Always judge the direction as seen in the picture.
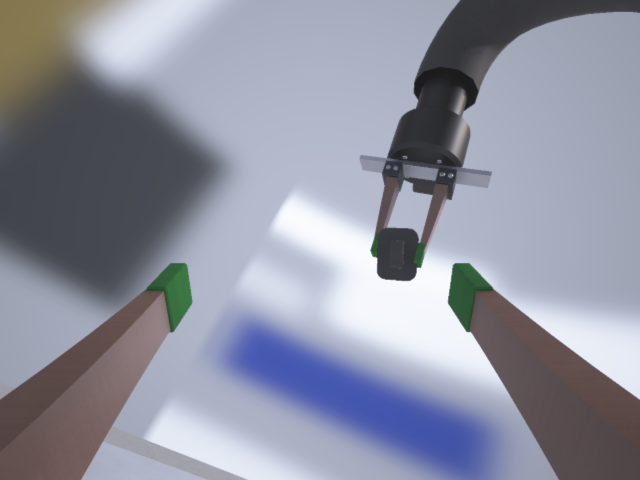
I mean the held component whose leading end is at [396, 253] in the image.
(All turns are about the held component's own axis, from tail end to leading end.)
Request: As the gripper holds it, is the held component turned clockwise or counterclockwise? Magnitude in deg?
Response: 9° counterclockwise
